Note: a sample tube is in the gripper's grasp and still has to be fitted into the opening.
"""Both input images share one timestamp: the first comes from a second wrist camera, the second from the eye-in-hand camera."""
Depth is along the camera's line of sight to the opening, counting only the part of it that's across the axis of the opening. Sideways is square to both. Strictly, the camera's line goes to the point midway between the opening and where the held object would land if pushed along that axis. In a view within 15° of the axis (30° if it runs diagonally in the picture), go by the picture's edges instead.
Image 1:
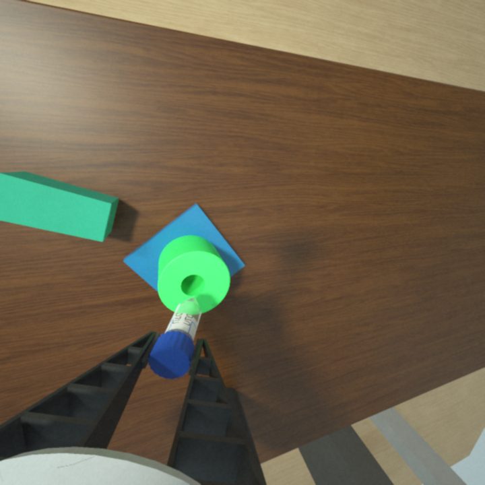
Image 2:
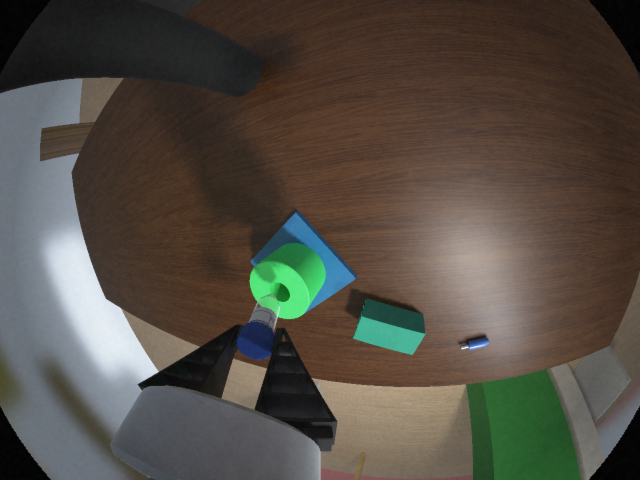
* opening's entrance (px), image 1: (193, 285)
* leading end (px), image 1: (193, 299)
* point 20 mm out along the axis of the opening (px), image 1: (196, 296)
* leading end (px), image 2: (272, 295)
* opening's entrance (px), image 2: (279, 292)
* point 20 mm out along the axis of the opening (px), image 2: (269, 303)
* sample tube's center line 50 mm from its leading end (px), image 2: (259, 331)
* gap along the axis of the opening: 15 mm
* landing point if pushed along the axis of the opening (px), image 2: (279, 287)
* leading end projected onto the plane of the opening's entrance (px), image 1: (191, 291)
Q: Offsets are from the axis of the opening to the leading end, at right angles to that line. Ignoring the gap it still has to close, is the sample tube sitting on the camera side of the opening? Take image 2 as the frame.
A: Yes
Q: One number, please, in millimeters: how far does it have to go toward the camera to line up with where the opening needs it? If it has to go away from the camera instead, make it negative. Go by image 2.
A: -5 mm
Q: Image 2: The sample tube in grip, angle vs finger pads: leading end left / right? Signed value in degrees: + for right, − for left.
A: 0
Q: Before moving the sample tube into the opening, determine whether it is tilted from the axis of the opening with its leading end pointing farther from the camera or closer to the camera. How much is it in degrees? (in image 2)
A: farther, 14 degrees
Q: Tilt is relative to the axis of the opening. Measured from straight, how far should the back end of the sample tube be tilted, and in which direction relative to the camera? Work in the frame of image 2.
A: 14°, away from the camera
